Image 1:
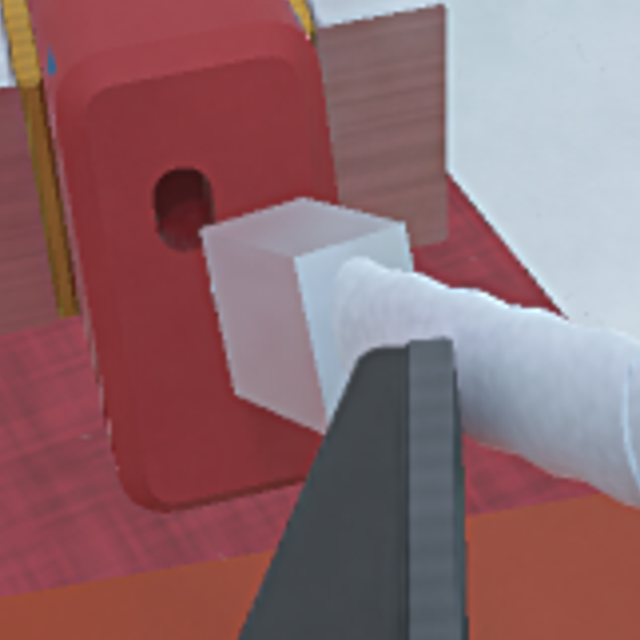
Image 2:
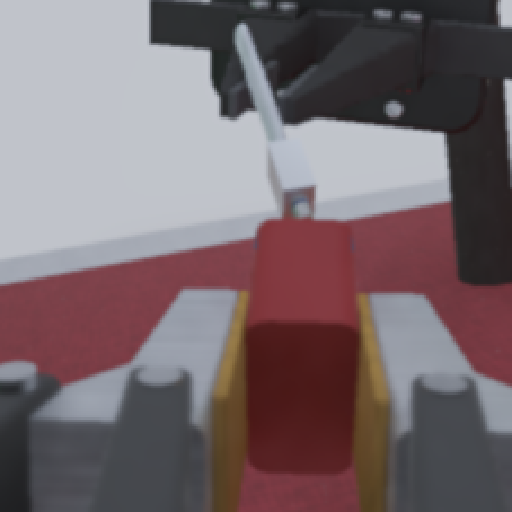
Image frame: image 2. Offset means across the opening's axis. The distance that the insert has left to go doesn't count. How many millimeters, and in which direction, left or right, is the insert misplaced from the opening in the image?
1.3 mm, left

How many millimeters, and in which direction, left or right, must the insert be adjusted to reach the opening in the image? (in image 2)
1.3 mm, right

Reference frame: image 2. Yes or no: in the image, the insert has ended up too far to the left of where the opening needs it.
Yes

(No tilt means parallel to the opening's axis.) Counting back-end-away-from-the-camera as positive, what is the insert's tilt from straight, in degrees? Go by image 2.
-14.4 degrees

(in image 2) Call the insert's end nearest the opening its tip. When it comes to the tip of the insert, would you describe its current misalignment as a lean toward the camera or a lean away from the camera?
Away

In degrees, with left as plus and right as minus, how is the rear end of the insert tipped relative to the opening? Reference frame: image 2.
+15.6°
